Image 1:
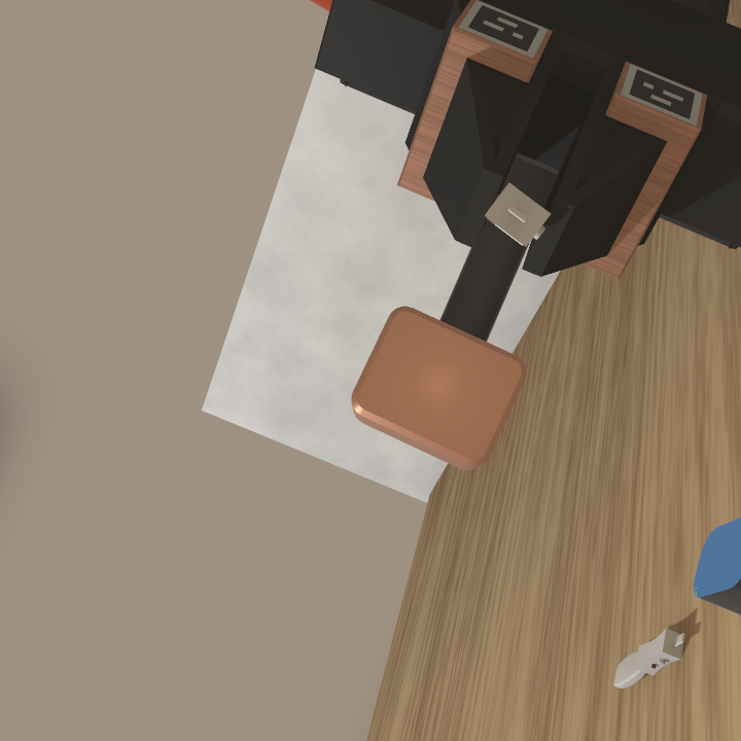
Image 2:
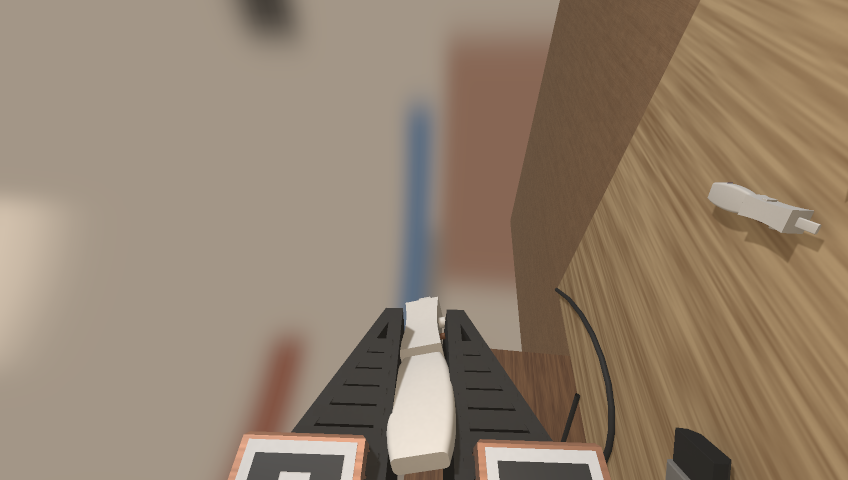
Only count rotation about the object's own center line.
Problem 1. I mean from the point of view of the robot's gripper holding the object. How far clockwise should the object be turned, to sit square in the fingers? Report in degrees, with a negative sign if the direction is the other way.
14
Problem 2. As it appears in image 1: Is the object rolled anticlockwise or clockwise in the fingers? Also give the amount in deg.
clockwise, 14°
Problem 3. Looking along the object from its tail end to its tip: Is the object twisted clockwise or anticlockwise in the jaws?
anticlockwise
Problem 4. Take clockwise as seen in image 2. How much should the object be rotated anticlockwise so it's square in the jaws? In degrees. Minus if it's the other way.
-14
